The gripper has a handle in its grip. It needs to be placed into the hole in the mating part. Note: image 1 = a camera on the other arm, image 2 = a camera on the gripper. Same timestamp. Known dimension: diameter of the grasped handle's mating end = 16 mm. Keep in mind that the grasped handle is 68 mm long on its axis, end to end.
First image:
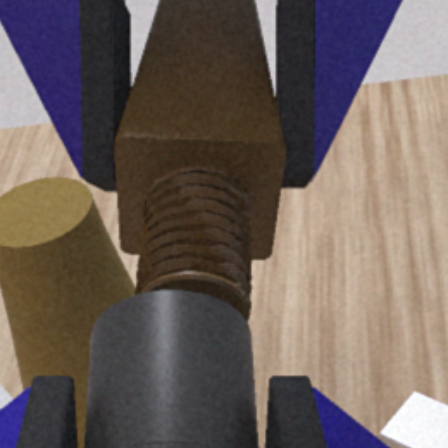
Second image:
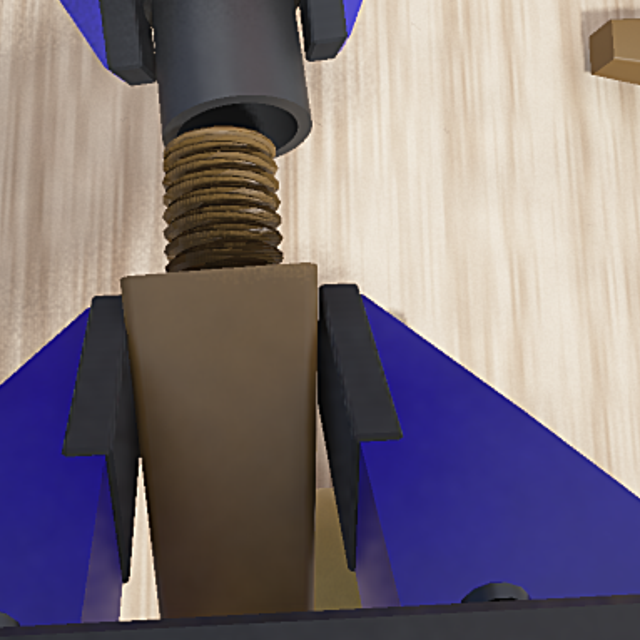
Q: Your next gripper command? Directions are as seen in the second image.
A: Swing the handle's tail end 3° right, pivoting on its tip. Move the handle 2.8 mm right and 1.6 mm to the far side. Then slide it straight in.
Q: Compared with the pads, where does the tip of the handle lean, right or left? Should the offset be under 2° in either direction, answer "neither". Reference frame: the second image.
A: neither
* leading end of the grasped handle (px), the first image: [192, 314]
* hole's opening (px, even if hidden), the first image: [171, 341]
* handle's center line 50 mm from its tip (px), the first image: [204, 78]
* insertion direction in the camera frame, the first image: [0.00, 0.81, -0.59]
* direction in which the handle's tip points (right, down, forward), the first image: [-0.05, 0.80, -0.60]
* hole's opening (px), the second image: [237, 133]
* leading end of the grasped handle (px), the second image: [218, 150]
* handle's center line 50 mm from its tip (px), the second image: [237, 533]
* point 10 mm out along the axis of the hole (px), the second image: [245, 198]
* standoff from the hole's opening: 3.1 mm
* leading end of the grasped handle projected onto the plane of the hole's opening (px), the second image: [216, 130]
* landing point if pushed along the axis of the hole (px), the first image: [192, 333]
